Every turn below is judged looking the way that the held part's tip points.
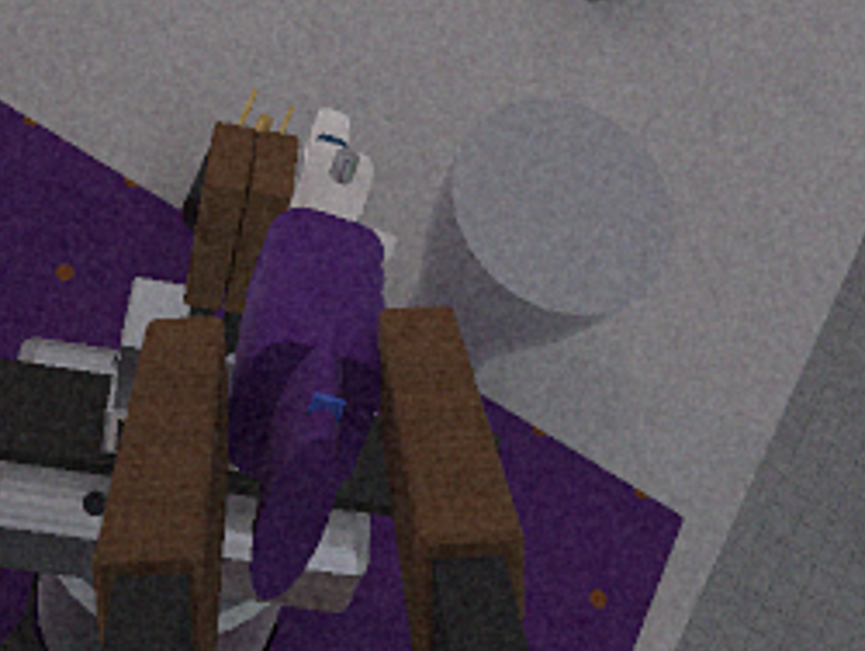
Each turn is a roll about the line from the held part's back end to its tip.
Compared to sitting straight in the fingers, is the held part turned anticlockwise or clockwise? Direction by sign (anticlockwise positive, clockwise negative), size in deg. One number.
-19.9

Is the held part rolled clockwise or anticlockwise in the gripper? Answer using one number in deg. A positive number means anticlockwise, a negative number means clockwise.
-19.9
